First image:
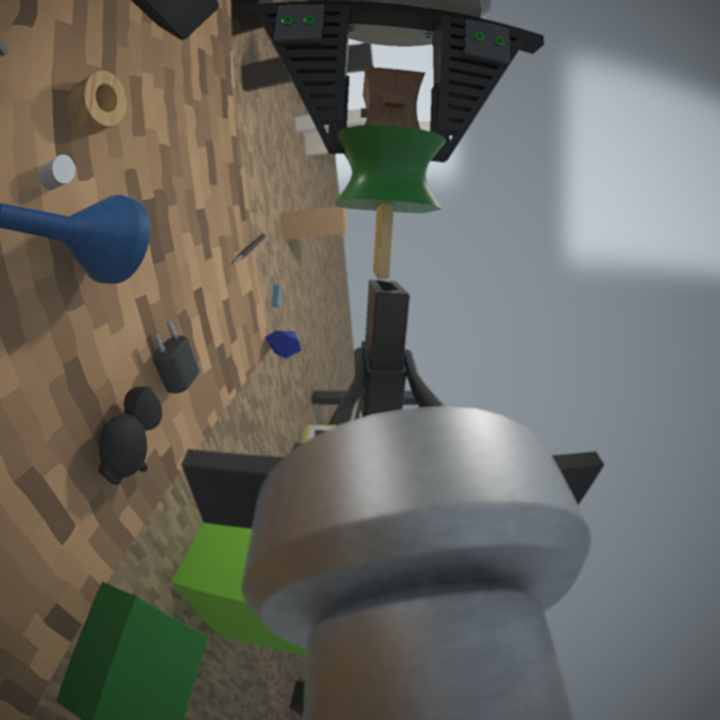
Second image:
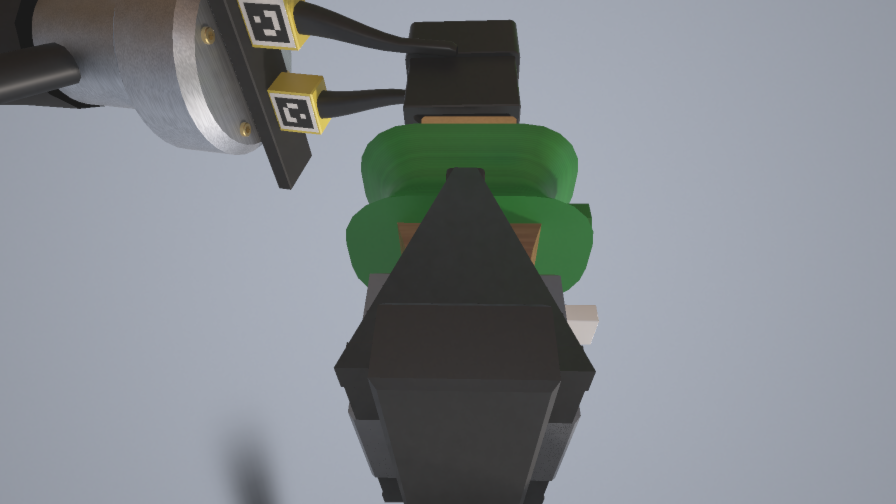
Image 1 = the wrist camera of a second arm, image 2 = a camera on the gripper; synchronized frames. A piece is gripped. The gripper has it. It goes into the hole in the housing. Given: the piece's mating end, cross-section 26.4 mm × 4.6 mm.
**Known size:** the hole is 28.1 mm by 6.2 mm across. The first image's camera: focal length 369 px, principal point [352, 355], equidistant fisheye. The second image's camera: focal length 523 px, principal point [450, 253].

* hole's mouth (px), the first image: [387, 285]
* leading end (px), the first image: [380, 275]
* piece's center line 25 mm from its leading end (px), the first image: [384, 209]
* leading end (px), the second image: [468, 122]
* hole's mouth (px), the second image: [461, 122]
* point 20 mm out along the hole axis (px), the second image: [461, 167]
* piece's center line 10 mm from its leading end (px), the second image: [468, 144]
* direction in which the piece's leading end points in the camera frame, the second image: [0.02, -0.76, 0.65]
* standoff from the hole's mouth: 3.4 mm
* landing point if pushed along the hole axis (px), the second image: [468, 115]
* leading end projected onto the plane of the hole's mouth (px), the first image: [380, 284]

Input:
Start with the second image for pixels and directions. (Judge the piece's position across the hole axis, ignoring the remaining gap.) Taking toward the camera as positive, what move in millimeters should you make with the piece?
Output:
-2.4 mm

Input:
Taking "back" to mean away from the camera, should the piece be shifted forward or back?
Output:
back
